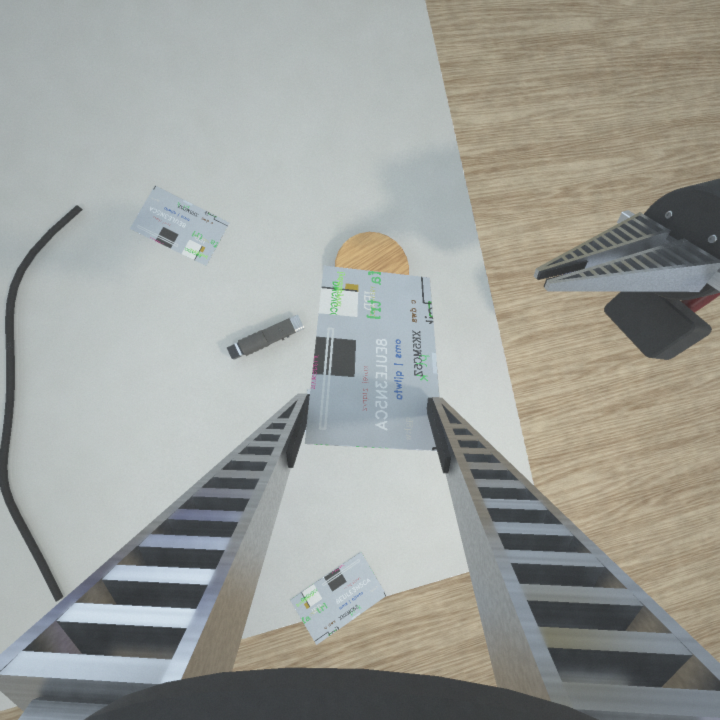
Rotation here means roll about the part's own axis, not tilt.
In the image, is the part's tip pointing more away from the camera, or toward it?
Away
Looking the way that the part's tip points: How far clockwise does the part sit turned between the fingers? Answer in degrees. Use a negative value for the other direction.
+8.5
